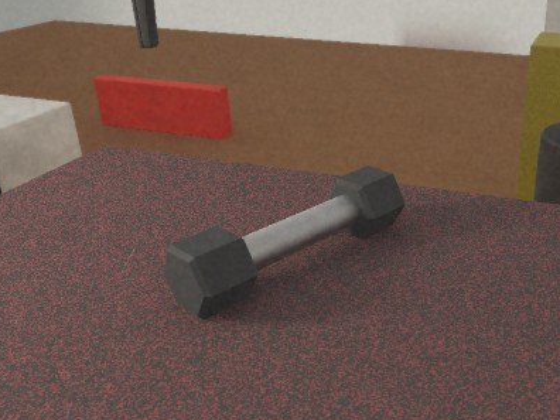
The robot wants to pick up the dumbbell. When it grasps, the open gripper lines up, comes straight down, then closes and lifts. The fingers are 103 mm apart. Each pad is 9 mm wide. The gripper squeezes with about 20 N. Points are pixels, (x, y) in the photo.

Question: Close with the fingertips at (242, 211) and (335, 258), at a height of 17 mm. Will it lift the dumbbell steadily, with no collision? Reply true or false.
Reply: true
